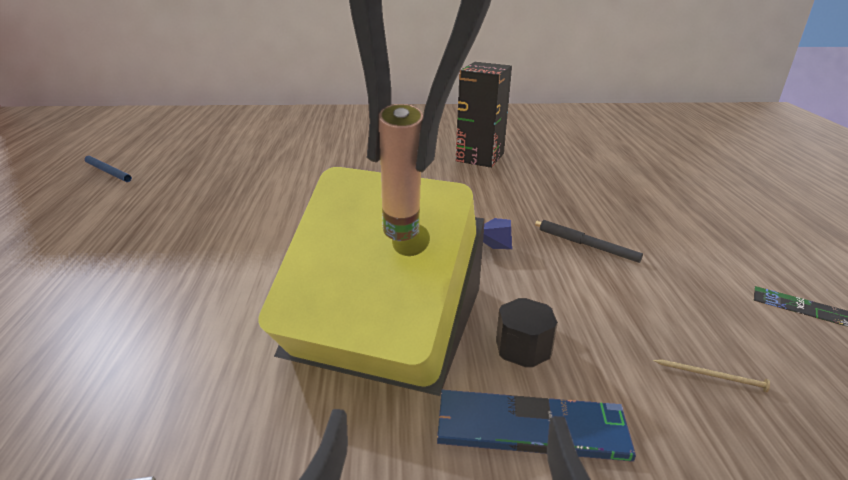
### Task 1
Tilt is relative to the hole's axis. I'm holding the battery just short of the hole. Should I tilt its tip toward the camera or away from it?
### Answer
Away from the camera.
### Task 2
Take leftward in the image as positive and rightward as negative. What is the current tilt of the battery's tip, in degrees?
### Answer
13.1°
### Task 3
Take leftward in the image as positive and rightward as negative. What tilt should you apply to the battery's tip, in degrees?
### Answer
-13.1°
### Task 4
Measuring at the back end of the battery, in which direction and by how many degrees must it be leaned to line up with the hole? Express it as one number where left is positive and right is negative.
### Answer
+13.1°
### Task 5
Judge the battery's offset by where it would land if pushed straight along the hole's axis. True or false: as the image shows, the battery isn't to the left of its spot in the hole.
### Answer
False
